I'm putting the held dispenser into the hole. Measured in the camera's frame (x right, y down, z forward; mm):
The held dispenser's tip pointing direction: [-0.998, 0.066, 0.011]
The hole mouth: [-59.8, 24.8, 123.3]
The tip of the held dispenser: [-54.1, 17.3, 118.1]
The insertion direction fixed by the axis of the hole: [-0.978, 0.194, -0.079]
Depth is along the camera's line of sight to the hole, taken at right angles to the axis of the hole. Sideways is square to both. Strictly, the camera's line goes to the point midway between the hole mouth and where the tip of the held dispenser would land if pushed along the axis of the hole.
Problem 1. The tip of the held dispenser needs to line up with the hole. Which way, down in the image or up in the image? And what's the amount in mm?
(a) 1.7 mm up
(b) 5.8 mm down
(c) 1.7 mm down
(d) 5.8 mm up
b

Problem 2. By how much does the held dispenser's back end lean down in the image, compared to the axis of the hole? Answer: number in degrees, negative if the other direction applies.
+8

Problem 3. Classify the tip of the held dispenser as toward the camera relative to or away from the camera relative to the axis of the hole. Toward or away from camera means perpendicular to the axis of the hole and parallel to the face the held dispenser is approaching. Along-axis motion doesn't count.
Toward

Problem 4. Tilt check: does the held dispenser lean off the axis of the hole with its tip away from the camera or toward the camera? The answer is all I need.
Away
